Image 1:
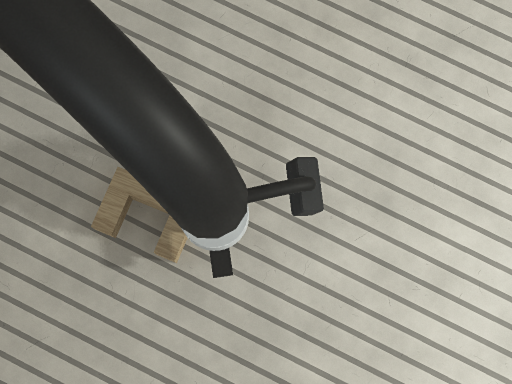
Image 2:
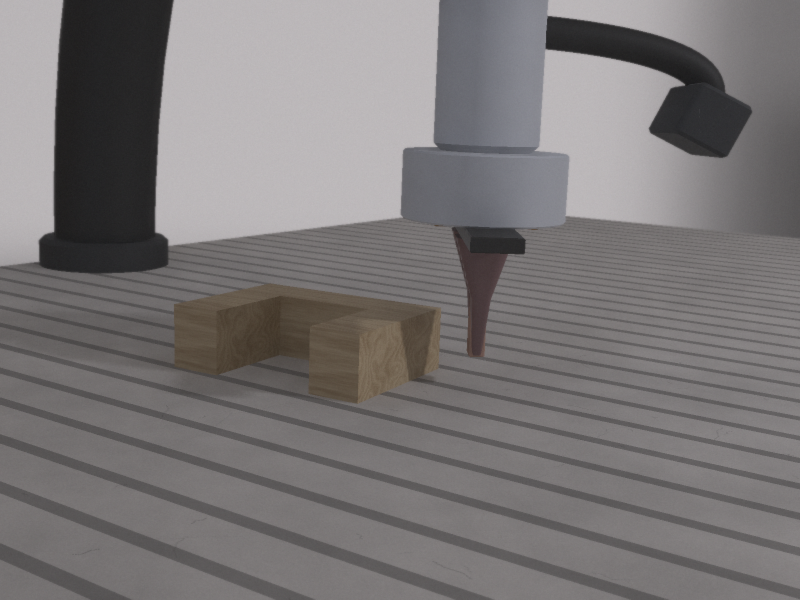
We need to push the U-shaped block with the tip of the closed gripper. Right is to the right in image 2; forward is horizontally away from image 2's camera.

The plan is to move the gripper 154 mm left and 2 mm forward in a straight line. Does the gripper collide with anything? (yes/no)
yes
